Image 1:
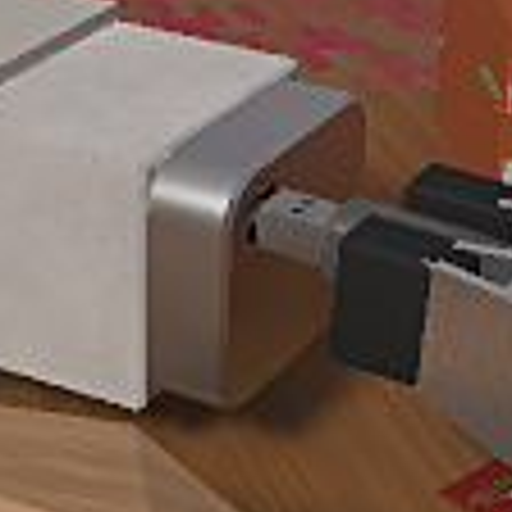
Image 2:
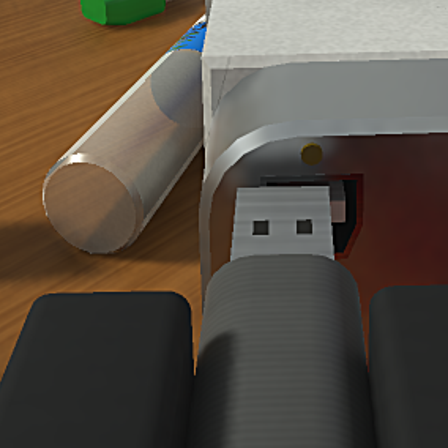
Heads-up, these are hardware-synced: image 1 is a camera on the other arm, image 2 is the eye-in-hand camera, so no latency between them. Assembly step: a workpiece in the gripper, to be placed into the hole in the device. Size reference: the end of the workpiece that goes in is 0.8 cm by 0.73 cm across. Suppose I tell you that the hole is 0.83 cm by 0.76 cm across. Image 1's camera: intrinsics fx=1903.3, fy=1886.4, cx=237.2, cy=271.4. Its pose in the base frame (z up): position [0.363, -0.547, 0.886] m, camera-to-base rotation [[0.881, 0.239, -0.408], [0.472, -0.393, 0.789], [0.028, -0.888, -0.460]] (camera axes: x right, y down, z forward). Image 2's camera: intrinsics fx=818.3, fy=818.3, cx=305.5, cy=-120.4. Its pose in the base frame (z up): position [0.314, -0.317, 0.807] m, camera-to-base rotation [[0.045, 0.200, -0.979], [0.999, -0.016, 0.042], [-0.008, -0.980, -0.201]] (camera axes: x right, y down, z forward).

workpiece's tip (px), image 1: [268, 218]
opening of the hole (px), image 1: [260, 217]
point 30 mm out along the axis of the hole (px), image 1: [443, 263]
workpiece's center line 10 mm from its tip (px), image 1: [327, 236]
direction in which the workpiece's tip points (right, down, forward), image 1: [-0.87, -0.29, 0.41]
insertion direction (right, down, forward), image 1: [-0.88, -0.24, 0.41]
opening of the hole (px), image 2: [312, 217]
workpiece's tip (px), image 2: [283, 221]
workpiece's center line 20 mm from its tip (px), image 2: [282, 418]
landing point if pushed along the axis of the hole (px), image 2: [283, 203]
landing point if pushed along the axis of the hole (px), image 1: [252, 214]
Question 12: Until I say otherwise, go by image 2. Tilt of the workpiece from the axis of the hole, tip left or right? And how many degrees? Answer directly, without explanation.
right, 1 degree
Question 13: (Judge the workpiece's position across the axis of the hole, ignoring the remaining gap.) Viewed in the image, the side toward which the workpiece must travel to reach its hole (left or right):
Right
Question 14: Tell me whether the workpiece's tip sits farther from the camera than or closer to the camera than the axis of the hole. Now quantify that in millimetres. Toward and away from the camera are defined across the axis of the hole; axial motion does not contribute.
closer, 1.7 mm
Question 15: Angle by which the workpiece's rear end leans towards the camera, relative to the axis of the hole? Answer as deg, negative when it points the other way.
-2
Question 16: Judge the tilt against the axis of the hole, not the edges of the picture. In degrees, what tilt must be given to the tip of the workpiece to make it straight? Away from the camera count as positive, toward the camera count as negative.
+2°
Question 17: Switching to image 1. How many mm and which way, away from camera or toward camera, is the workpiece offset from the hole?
3.1 mm toward the camera.
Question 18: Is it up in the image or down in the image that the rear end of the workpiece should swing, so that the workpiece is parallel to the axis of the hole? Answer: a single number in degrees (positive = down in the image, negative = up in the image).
-3
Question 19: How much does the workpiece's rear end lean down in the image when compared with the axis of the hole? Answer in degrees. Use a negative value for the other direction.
+3
